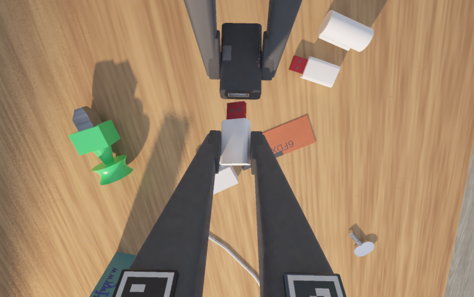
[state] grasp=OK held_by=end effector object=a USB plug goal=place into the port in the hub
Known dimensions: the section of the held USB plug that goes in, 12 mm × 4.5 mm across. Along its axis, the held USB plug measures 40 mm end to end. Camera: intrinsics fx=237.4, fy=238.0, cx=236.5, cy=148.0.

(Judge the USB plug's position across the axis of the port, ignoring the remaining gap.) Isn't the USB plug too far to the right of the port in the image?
No
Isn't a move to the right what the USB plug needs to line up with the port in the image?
Yes
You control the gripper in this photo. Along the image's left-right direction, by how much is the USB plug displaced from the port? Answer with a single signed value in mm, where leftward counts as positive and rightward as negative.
+1 mm
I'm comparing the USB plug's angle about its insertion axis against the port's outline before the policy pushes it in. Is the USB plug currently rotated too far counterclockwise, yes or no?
Yes.
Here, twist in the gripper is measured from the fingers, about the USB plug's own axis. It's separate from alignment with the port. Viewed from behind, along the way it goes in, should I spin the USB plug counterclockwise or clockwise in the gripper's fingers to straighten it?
clockwise
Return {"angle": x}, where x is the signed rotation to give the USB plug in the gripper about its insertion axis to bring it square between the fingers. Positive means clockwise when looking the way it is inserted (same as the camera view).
{"angle": 22}
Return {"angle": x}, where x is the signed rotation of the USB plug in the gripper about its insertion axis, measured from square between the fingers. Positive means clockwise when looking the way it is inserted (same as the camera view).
{"angle": -22}
